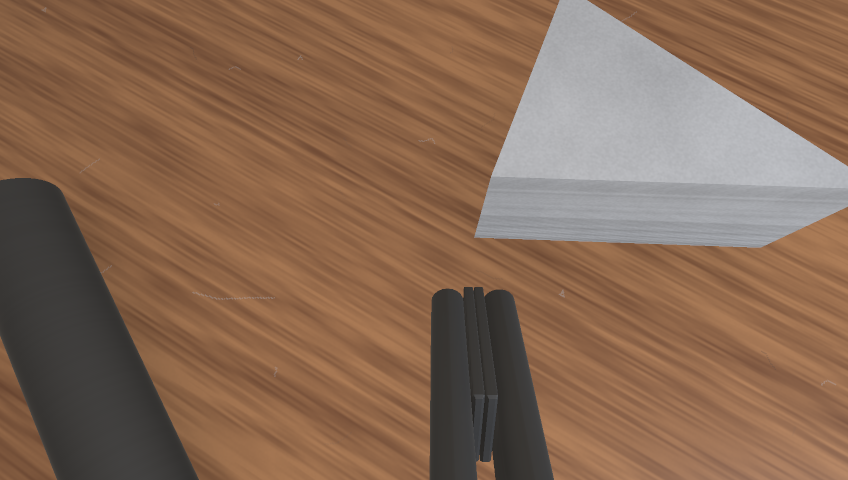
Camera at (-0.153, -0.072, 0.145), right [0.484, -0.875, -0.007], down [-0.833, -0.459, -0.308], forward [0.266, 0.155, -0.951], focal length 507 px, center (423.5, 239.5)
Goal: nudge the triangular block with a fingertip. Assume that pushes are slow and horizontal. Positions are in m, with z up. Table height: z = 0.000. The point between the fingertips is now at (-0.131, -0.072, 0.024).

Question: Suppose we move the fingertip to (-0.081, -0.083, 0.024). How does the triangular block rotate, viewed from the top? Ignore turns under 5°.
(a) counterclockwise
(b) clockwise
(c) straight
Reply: b
